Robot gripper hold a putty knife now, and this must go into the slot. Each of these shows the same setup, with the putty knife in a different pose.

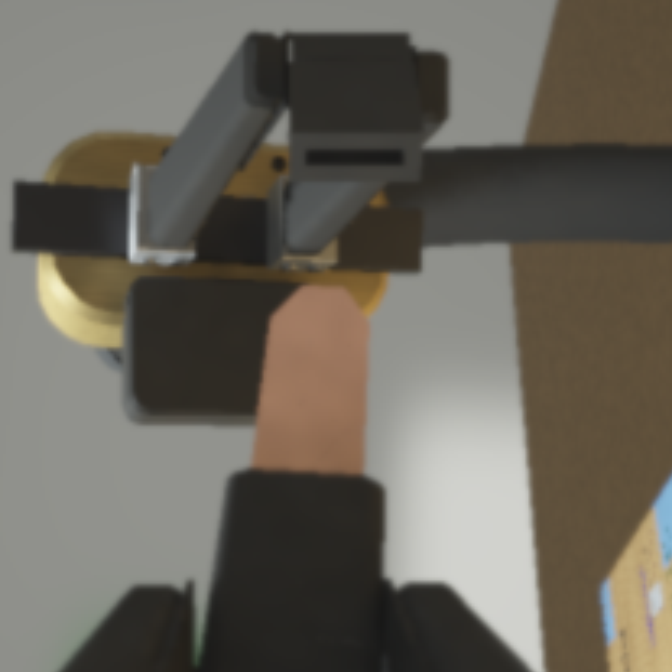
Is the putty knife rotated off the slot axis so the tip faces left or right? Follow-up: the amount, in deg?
right, 4°
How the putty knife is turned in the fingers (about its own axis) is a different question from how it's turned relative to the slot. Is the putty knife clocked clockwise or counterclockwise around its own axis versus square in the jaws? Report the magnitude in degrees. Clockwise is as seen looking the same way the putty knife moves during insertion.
0°
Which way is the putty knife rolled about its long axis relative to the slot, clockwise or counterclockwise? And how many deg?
0°
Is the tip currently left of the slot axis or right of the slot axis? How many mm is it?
left, 5.8 mm
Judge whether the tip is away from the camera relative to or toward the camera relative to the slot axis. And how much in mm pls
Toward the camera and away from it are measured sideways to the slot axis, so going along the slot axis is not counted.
away, 6.0 mm
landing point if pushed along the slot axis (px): (321, 190)
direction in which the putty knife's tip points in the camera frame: [0.09, -0.75, 0.65]

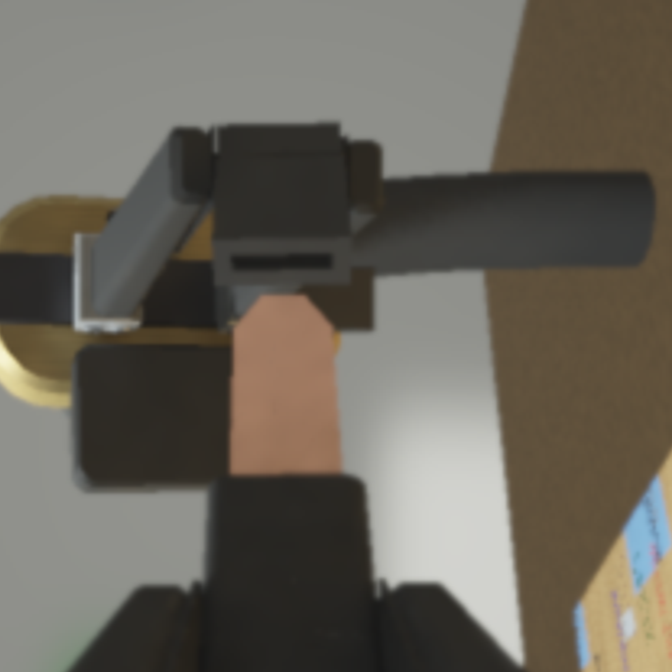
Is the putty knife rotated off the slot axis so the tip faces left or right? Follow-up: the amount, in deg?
0°
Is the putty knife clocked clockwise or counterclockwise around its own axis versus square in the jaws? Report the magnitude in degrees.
0°
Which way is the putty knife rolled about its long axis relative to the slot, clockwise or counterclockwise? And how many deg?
0°
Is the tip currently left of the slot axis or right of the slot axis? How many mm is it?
0.0 mm
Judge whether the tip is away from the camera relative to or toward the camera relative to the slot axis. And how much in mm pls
0.0 mm
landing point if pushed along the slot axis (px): (281, 262)
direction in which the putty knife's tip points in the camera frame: [0.00, -0.73, 0.68]

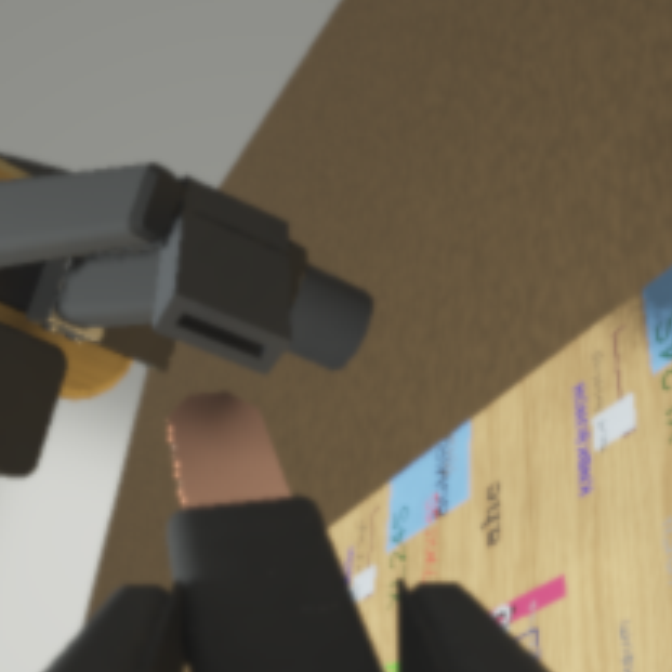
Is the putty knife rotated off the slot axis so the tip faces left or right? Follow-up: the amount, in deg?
left, 8°
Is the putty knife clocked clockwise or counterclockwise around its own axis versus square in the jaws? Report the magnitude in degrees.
0°
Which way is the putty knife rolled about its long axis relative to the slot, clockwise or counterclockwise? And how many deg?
counterclockwise, 28°
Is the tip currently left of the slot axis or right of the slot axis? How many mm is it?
left, 1.9 mm
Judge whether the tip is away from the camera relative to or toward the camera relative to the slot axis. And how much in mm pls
away, 3.5 mm
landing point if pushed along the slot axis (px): (210, 351)
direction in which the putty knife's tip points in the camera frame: [-0.17, -0.48, 0.86]

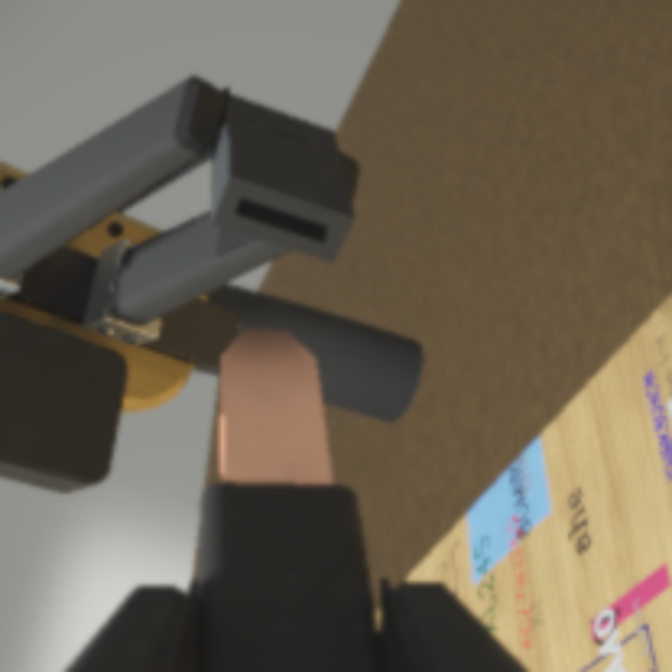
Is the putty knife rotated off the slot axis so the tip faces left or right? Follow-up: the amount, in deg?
0°
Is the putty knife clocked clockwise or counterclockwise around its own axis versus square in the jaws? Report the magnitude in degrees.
clockwise, 5°
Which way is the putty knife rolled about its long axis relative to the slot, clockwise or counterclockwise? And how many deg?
counterclockwise, 17°
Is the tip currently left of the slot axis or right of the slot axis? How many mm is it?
left, 4.5 mm
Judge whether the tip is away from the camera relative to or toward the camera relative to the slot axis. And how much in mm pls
away, 10.0 mm
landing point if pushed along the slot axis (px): (261, 276)
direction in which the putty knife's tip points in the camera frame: [-0.04, -0.65, 0.76]

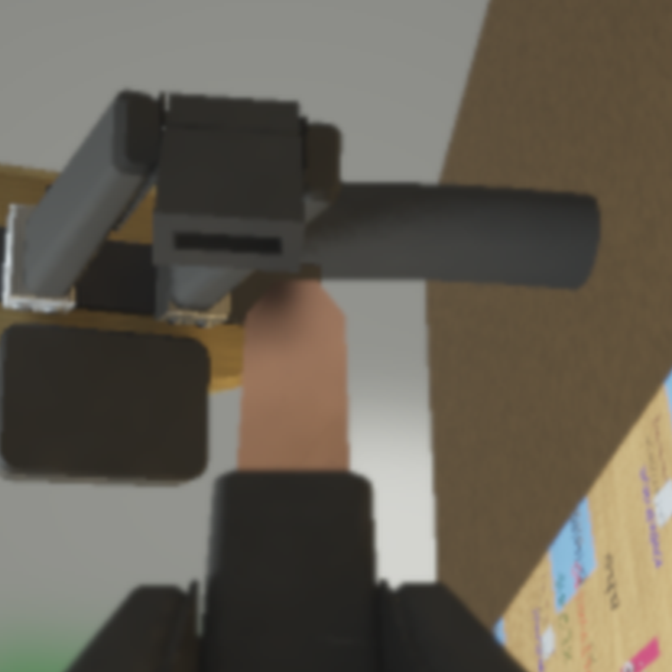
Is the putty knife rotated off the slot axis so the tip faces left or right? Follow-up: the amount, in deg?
right, 2°
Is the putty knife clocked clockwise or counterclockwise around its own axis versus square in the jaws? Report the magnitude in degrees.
0°
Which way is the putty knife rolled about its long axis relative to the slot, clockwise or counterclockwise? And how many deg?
counterclockwise, 5°
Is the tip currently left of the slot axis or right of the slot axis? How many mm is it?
right, 10.2 mm
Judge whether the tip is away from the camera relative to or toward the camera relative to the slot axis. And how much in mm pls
away, 6.1 mm
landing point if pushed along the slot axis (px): (296, 277)
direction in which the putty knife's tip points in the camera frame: [0.03, -0.76, 0.65]

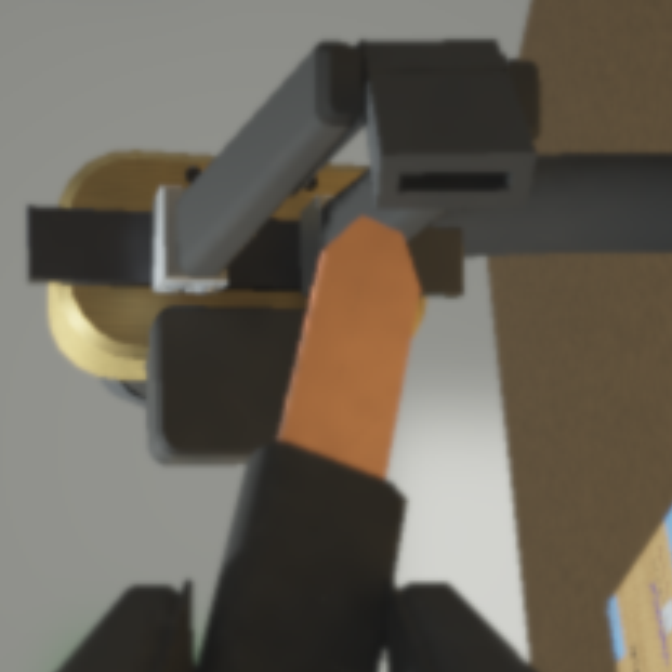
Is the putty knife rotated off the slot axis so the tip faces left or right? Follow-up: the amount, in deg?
right, 16°
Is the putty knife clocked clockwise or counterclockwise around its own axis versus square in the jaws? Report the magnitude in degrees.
clockwise, 23°
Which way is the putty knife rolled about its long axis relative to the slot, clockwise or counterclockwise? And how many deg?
clockwise, 25°
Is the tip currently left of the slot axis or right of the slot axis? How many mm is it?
left, 11.2 mm
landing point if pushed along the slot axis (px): (376, 190)
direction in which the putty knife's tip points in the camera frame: [0.21, -0.87, 0.45]

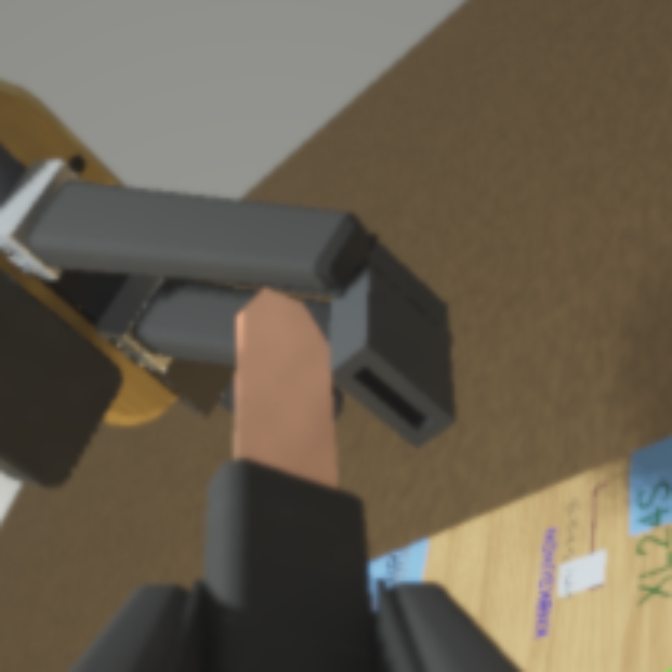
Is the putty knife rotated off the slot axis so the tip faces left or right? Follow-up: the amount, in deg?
left, 6°
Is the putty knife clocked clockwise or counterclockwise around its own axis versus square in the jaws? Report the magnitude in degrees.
clockwise, 28°
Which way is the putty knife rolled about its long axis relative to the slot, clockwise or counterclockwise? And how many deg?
counterclockwise, 15°
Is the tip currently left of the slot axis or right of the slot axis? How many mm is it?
left, 18.4 mm
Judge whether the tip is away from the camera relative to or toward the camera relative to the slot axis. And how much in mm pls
toward, 19.3 mm
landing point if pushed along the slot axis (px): (283, 294)
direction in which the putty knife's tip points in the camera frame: [0.00, -0.73, 0.68]

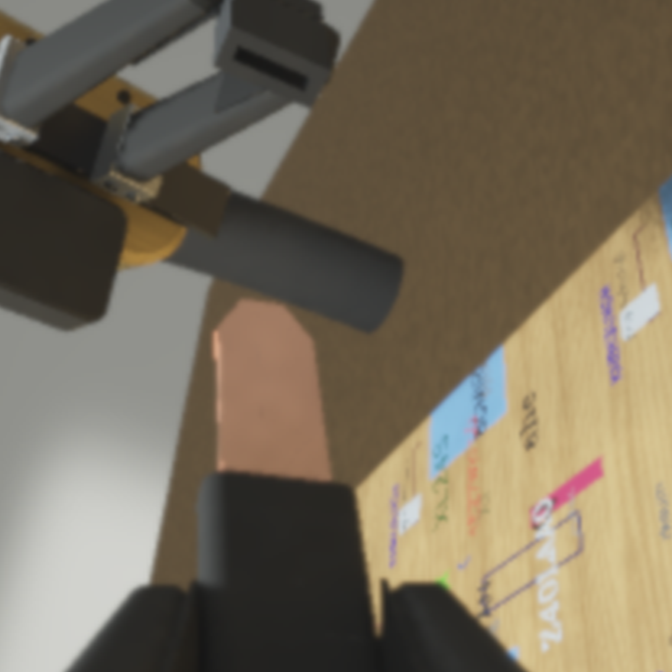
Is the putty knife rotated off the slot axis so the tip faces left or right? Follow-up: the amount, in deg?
left, 2°
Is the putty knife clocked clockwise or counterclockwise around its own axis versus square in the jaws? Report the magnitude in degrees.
clockwise, 14°
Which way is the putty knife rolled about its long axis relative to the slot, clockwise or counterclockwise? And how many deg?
counterclockwise, 12°
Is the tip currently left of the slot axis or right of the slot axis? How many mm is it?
left, 2.8 mm
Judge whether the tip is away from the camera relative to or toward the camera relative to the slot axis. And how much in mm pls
away, 6.1 mm
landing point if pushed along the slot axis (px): (258, 98)
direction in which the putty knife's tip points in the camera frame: [-0.05, -0.71, 0.70]
